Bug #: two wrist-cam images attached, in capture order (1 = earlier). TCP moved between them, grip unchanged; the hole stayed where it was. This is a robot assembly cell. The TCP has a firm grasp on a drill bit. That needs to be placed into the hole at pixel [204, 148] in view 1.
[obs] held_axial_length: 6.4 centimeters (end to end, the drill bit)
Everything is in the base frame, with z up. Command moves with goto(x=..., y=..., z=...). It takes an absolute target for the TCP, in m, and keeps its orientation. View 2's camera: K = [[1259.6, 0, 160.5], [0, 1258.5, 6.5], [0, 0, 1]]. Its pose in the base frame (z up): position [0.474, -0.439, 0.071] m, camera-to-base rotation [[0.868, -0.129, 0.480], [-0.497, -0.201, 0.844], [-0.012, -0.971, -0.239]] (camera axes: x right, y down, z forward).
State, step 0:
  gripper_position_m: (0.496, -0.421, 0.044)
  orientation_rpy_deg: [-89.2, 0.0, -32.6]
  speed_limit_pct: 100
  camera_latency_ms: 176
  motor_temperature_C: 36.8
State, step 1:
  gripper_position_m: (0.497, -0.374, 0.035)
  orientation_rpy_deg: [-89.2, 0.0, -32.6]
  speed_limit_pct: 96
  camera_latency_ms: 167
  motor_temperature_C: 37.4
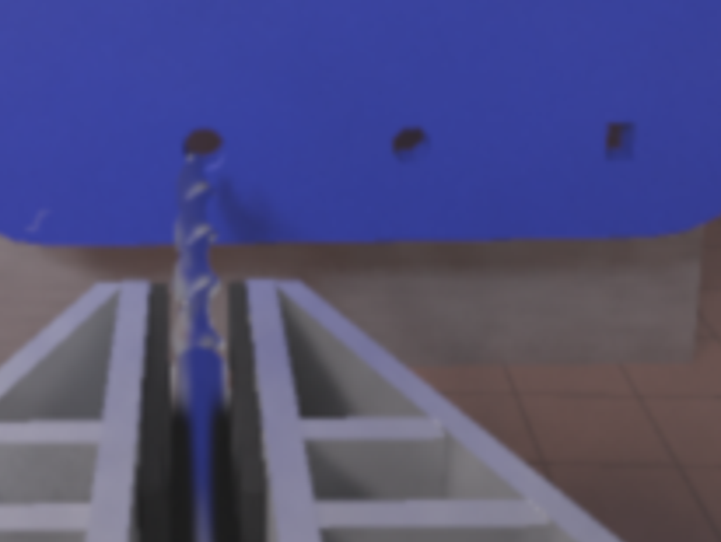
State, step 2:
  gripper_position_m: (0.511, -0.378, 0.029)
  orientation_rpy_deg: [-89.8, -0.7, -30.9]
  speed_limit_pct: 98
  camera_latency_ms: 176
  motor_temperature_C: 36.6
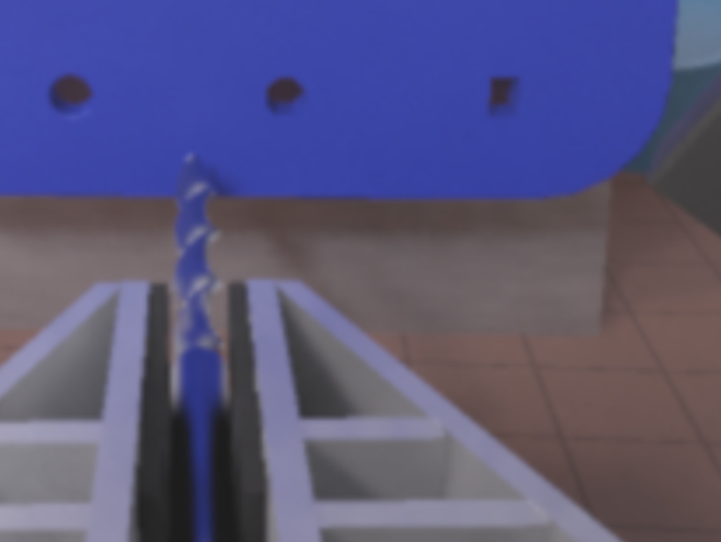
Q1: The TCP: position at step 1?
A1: (0.497, -0.374, 0.035)
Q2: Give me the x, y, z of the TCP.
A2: (0.511, -0.378, 0.029)
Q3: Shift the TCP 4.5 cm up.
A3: goto(x=0.511, y=-0.378, z=0.074)
